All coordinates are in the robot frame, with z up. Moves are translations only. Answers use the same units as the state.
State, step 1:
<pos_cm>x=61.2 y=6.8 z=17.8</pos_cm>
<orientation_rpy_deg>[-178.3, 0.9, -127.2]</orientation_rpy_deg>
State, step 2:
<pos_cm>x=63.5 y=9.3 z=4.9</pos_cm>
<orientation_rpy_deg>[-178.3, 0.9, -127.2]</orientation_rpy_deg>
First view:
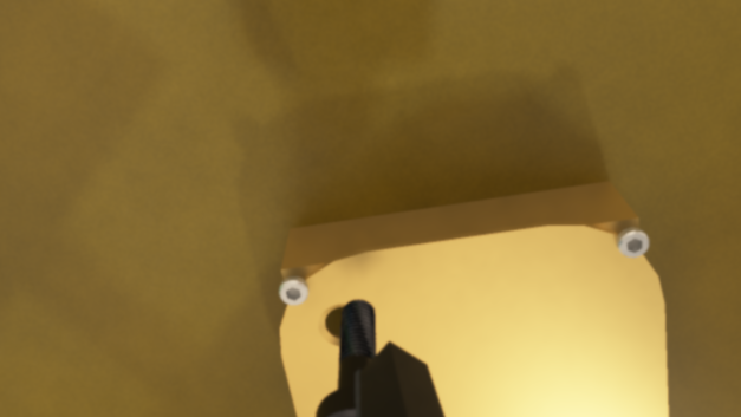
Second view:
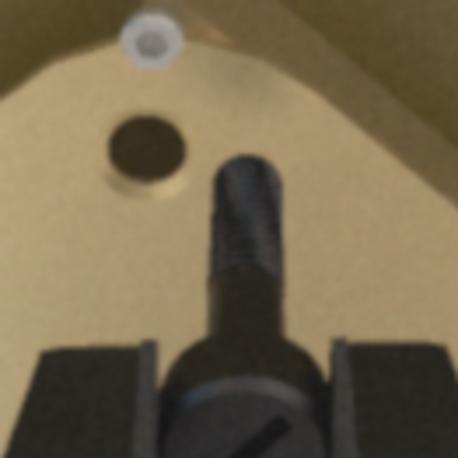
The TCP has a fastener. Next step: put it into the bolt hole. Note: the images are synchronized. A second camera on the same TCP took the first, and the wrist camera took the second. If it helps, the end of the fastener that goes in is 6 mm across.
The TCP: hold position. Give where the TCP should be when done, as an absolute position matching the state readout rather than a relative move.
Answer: x=63.5 y=9.3 z=4.9

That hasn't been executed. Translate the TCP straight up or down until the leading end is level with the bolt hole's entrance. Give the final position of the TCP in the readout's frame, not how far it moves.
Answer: x=63.5 y=9.3 z=4.0

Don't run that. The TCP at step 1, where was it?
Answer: x=61.2 y=6.8 z=17.8
